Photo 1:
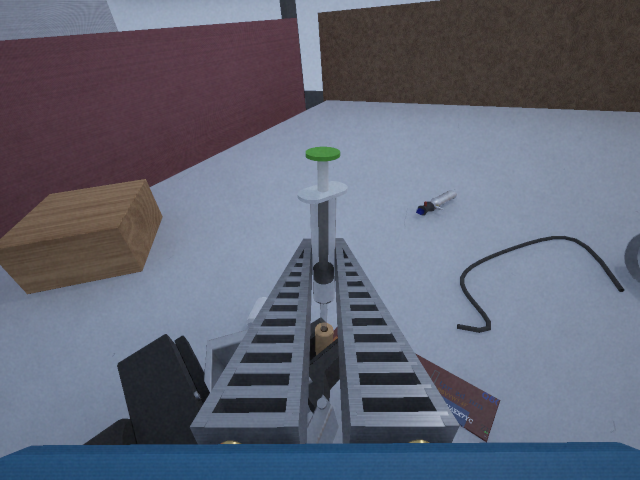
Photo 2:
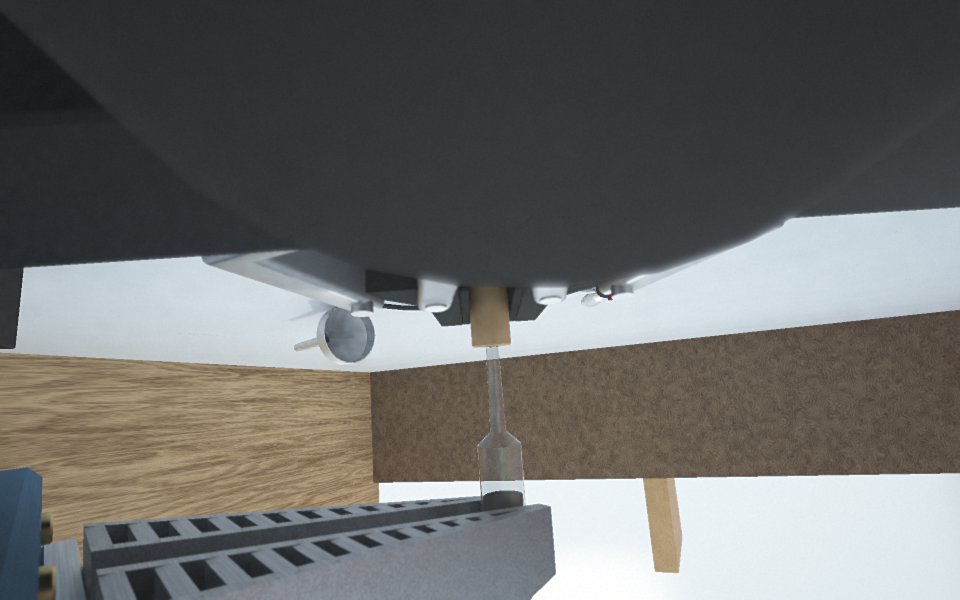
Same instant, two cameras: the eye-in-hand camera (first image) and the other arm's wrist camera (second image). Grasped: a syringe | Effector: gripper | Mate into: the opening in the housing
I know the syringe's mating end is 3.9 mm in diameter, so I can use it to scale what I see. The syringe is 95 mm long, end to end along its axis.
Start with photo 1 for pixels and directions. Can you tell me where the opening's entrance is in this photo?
[324, 329]
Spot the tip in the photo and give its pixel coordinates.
[323, 328]
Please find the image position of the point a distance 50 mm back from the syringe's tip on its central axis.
[323, 252]
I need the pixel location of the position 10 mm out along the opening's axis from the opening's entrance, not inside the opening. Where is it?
[324, 315]
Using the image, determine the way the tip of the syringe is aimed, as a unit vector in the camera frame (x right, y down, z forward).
[0.01, 0.84, 0.54]
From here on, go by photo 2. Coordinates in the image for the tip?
[492, 347]
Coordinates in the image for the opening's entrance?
[491, 346]
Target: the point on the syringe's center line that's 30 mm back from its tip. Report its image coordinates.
[501, 472]
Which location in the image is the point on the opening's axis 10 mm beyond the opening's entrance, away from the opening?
[494, 387]
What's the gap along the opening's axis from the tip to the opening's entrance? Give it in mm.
0.2 mm
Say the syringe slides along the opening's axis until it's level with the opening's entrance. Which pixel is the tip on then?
[492, 346]
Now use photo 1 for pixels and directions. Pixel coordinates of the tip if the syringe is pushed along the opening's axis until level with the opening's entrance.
[323, 329]
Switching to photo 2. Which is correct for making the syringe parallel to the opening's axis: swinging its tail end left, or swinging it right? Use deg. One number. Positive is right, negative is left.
0
